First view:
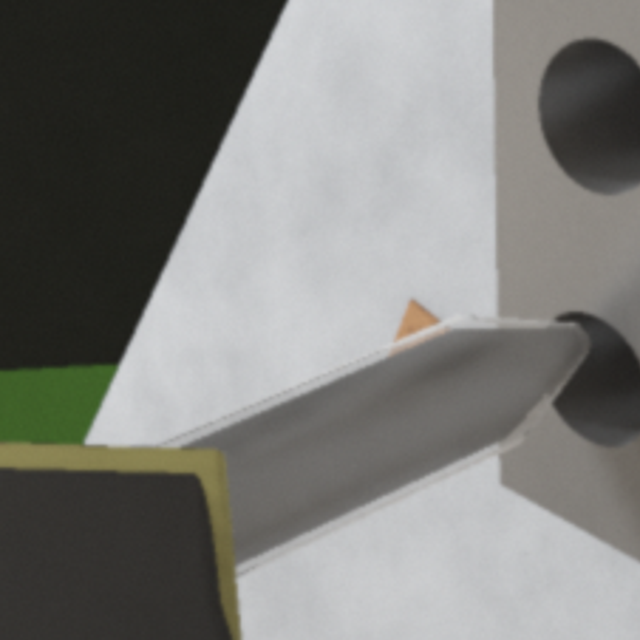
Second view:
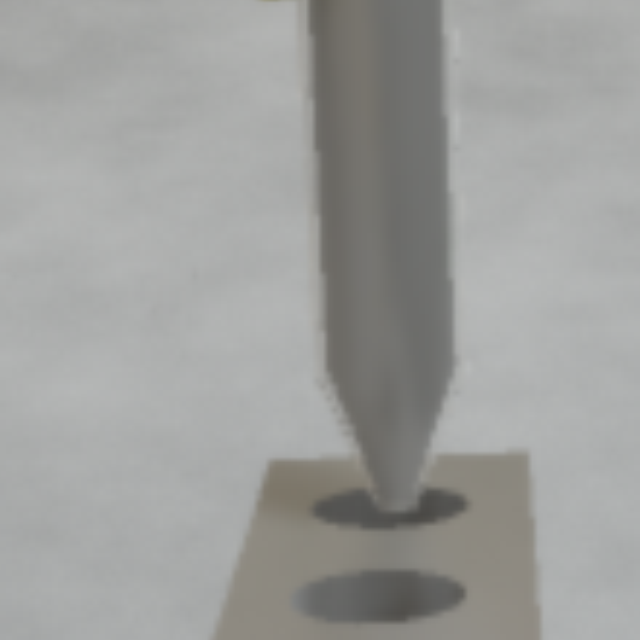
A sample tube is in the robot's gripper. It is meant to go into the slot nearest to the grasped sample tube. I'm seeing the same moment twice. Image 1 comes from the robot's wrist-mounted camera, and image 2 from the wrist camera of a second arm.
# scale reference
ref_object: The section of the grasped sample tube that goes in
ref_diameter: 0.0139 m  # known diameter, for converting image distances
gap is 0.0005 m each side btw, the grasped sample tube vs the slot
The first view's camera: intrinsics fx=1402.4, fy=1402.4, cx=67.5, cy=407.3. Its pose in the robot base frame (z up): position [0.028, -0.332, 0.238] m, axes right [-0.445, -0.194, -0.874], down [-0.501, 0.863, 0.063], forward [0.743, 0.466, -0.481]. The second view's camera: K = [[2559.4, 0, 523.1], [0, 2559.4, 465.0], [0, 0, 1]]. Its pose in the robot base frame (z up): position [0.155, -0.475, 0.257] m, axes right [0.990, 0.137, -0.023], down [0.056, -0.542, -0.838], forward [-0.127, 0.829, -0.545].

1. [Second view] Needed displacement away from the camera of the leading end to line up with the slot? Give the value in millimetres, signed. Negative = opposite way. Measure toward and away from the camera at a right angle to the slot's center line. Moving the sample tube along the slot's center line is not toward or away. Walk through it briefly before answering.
The second view: leading end at (396, 507), slot at (390, 506)
The first view: leading end at (577, 339), slot at (591, 380)
Let g be the gap along the axis, d the offset away from the second view's camera, and s the offset to the right in the second view
s ≈ 0.6 mm
In the second view it looks -0.1 mm out along the axis: 0.96 g + 0.27 d = -0.1
In the first view it looks -4.3 mm across the axis (down is positive): 0.81 d - 0.59 s = -4.3
Solving: g = 1.3 mm, d = -4.9 mm
Answer: 4.9

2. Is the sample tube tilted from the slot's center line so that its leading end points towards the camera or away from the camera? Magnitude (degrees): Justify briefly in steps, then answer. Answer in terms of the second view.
If it were straight, the sample tube would be seen about 74° from end-on
It's seen about 74° from end-on
Its back end leans 74 - 74 = 0°
Answer: 0°

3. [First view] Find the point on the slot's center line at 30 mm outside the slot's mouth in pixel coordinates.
(358, 489)

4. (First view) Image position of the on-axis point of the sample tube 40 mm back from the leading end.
(250, 486)

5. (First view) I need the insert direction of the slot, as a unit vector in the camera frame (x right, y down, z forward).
[0.87, -0.35, 0.35]

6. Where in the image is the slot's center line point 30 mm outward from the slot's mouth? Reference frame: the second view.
(376, 190)

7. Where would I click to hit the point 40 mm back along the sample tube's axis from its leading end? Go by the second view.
(378, 72)

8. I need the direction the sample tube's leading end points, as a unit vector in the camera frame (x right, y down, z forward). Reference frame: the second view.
[0.03, 0.97, 0.26]

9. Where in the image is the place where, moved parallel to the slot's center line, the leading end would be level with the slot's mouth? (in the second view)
(397, 520)

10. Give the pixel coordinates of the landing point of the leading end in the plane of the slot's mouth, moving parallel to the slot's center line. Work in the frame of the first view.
(586, 335)
